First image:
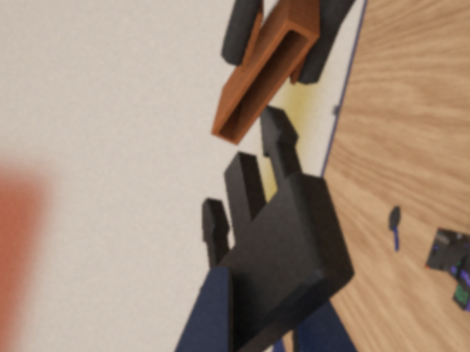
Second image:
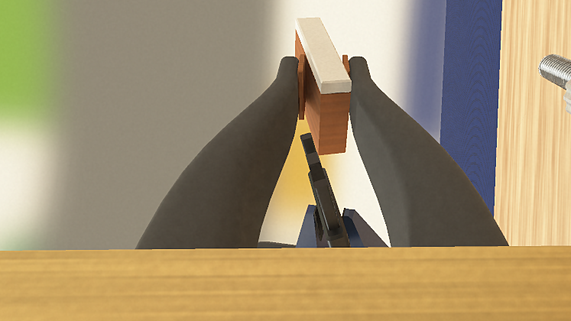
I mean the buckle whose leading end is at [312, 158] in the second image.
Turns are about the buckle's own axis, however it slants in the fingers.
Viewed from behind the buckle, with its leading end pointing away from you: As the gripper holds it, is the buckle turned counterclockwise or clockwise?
Clockwise
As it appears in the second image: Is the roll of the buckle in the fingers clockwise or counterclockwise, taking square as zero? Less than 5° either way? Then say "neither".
Counterclockwise
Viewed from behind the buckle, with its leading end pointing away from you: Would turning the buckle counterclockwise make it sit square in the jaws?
Yes
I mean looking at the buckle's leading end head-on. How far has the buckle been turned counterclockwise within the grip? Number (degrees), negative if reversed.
26
